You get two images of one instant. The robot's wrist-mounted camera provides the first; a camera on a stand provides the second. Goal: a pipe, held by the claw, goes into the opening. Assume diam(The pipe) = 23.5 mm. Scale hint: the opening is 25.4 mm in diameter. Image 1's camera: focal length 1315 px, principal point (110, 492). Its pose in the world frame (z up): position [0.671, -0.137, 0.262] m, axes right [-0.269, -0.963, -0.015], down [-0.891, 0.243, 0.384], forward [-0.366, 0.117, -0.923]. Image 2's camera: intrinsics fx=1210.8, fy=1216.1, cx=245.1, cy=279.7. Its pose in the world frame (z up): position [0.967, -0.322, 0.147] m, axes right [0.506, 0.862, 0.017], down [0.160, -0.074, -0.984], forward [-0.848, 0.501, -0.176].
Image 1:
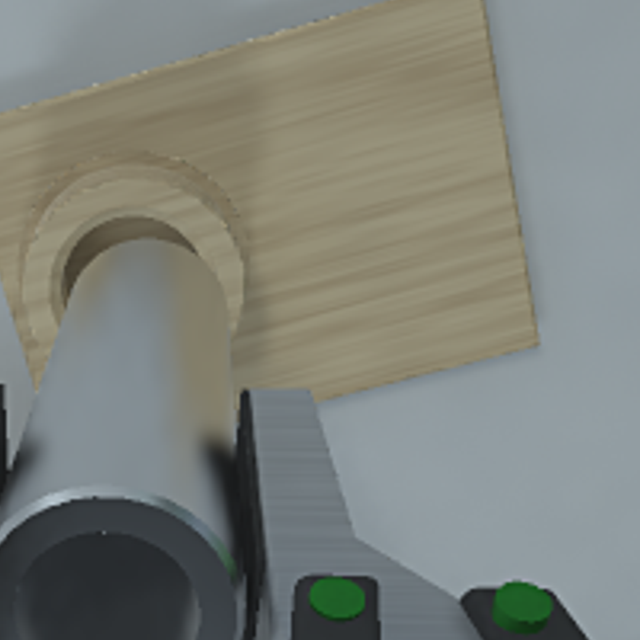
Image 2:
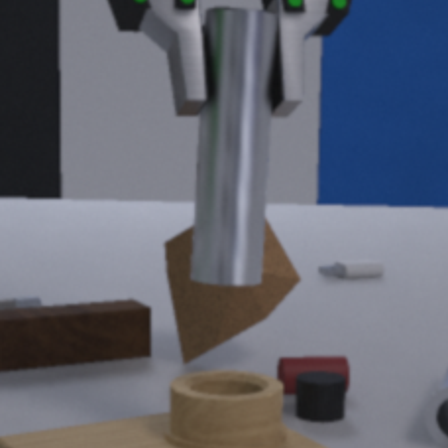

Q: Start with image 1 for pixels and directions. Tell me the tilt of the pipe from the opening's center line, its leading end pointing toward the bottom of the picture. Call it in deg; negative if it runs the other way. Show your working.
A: Leading end at (147, 318)
50 mm back along its center line: (129, 448)
If it were straight, that would be at (152, 437)
The difference has a component of 11.0 px toward the bottom of the picture
At about 8.49 px/mm, that's 11.0 / 8.49 = 1.3 mm
Its rear end leans asin(1.3 / 50) = 1° that way, so its leading end points toward the top of the picture
So: -1
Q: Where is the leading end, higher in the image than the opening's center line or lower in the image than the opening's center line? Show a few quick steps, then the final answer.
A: Leading end at (147, 318), opening at (133, 291)
Gap along the axis ≈ 36.9 mm
Pushed straight in, it lands at (145, 262)
Its miss has a component of 29.4 px toward the top of the picture
Scale that way ≈ 5.73 px/mm
Offset = 29.4 / 5.73 = 5.1 mm
So: Higher
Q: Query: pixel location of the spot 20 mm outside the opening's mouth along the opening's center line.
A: (133, 322)
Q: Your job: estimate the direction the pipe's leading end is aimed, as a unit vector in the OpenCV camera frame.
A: [0.07, -0.41, 0.91]
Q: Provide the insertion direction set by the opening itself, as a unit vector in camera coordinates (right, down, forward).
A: [0.01, -0.38, 0.92]
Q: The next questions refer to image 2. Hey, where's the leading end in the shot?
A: (226, 280)
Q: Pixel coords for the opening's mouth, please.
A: (226, 383)
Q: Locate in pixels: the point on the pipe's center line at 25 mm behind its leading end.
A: (230, 204)
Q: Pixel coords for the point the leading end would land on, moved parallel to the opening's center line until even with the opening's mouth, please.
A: (224, 388)
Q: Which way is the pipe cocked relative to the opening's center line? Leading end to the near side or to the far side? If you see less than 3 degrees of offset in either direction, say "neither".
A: neither
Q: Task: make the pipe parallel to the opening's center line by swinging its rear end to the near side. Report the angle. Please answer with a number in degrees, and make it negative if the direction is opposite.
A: 2
